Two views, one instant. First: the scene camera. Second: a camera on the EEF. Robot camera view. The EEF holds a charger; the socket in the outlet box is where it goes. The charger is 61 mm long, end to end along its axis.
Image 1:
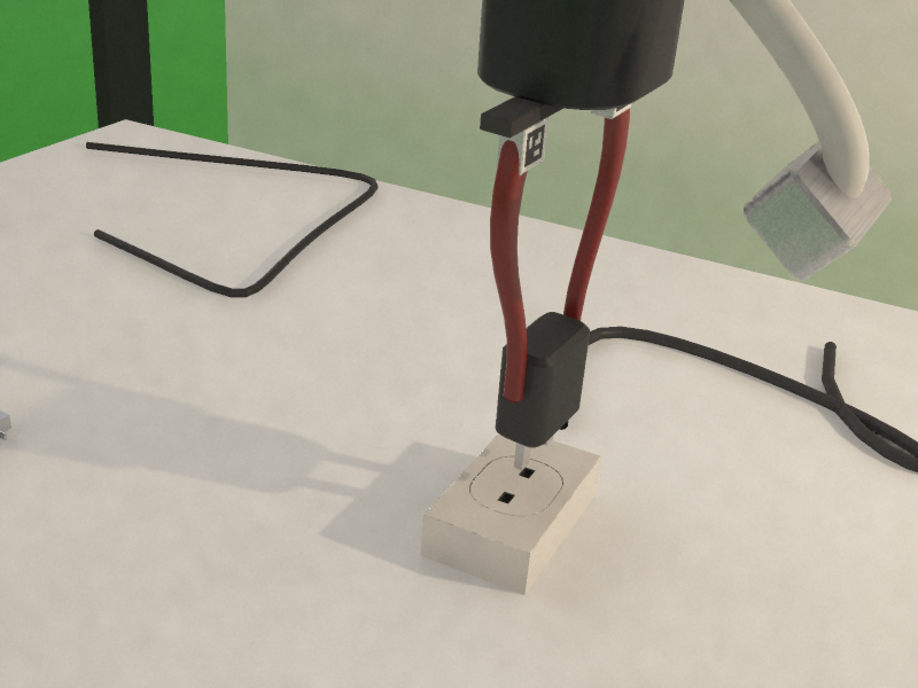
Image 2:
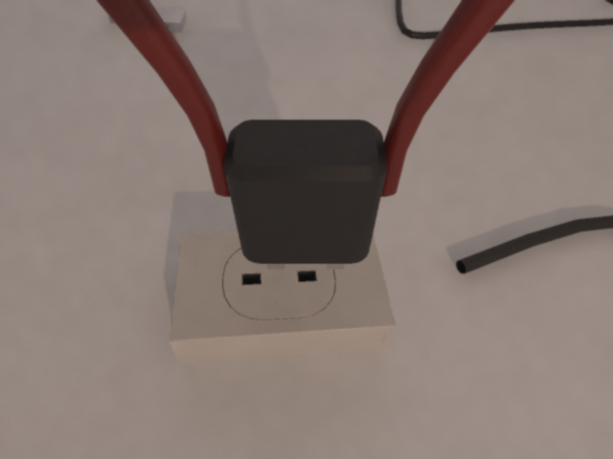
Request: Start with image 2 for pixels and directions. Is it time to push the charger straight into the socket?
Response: Not yet. Tilt the charger's rear end 3° right, pivoting on its leading end. Twist it 6° counterclockwise, as seen from its rear end. Shift the charger 9.7 mm left and 1.4 mm farther from the camera. Then guide it straight in.
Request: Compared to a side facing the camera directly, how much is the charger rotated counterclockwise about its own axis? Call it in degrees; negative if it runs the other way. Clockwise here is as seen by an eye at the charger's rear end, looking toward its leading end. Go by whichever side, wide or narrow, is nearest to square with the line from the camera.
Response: 0
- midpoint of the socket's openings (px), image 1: [516, 485]
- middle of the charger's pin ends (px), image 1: [533, 453]
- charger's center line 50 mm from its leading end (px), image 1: [545, 356]
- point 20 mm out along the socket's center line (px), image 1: [521, 446]
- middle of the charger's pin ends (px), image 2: [305, 265]
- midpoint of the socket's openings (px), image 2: [279, 277]
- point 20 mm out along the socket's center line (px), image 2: [280, 248]
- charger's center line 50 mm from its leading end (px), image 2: [305, 170]
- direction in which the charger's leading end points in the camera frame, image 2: [0.00, 0.61, 0.79]
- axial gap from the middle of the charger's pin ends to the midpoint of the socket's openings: 11.9 mm
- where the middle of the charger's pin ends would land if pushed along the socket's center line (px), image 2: [303, 282]
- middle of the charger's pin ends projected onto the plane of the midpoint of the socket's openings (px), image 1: [530, 476]
